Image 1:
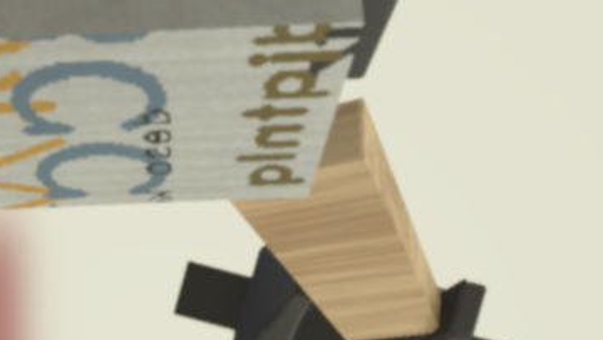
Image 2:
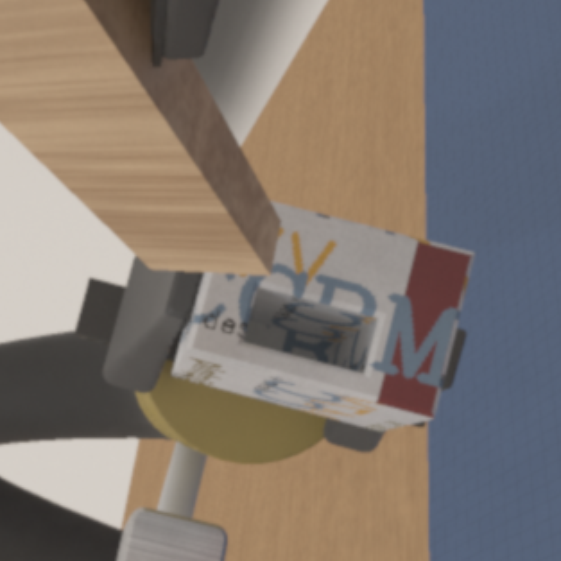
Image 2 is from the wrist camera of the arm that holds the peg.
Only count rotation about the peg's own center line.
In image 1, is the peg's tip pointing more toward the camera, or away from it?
Toward

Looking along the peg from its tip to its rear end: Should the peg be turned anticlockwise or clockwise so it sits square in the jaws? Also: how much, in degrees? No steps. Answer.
16.2° clockwise

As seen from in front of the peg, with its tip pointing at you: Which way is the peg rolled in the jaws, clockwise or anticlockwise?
Anticlockwise

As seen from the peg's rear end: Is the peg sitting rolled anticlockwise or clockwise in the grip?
Clockwise
